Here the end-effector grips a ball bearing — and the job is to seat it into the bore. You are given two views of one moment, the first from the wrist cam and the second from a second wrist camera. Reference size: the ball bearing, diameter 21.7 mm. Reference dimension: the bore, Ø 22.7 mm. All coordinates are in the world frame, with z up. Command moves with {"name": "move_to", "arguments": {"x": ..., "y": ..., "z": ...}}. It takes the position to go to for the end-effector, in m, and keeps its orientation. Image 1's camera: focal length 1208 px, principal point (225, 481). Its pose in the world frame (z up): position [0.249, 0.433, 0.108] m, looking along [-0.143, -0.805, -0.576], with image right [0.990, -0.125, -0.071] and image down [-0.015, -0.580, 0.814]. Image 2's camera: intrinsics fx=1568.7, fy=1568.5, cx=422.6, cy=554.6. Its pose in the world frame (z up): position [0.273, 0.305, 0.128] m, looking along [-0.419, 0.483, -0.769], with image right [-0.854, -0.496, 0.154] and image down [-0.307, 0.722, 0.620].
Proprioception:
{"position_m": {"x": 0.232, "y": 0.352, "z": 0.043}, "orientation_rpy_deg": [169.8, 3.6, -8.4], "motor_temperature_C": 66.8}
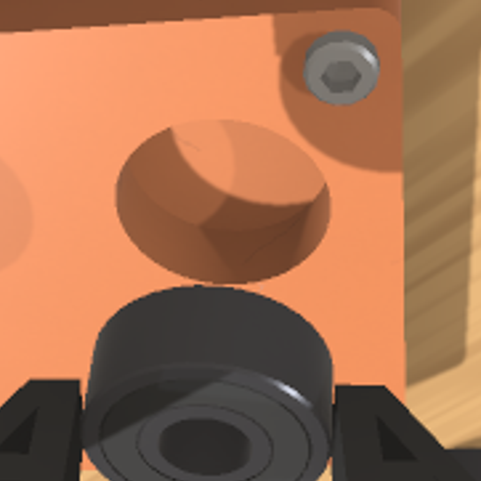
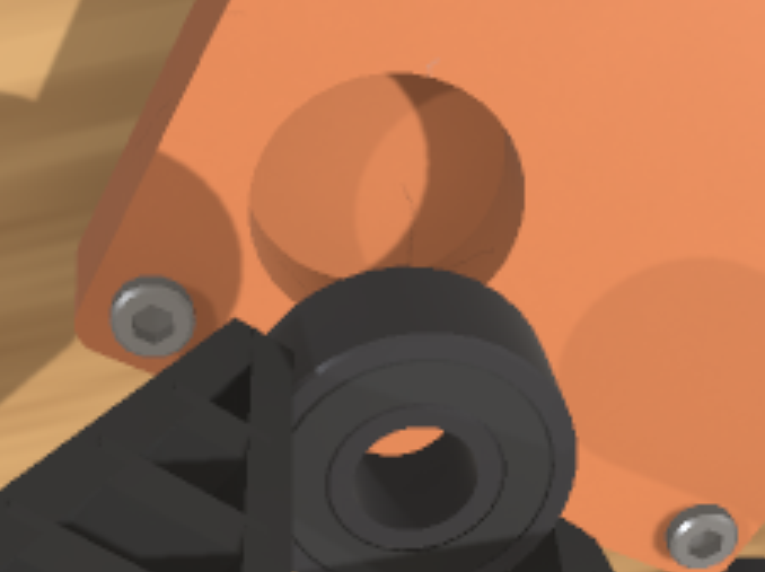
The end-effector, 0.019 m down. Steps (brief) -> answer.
Now at {"x": 0.232, "y": 0.352, "z": 0.043}
Move by {"x": 0.000, "y": 0.000, "z": -0.019}
x: 0.232 + 0.000 = 0.232
y: 0.352 + 0.000 = 0.352
z: 0.043 - 0.019 = 0.024
Answer: {"name": "move_to", "arguments": {"x": 0.232, "y": 0.352, "z": 0.024}}
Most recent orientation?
[169.8, 3.6, -8.4]
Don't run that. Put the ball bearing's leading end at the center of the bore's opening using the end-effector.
{"name": "move_to", "arguments": {"x": 0.231, "y": 0.349, "z": 0.018}}
